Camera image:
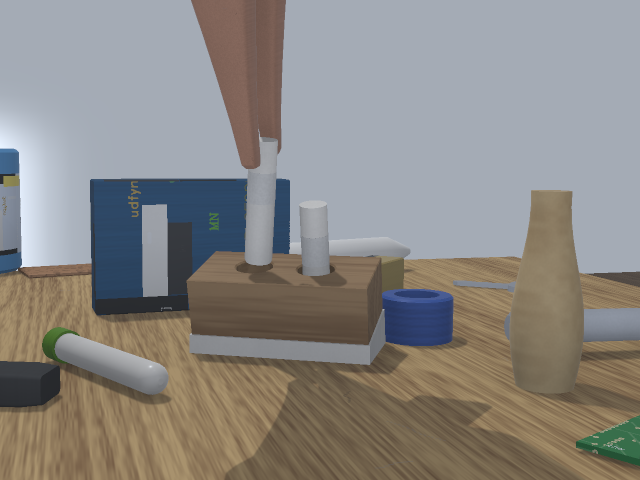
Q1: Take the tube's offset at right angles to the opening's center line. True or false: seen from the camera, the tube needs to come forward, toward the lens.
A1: False

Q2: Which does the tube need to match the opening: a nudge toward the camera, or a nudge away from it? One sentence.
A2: It needs a nudge away from the camera.

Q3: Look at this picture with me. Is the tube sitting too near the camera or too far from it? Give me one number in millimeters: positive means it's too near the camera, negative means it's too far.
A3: +7.8 mm

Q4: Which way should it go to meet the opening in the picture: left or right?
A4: Left

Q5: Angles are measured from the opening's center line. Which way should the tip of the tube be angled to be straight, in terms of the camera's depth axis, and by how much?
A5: Away from the camera, 2°

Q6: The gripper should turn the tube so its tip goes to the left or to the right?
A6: So the tip goes to the right.
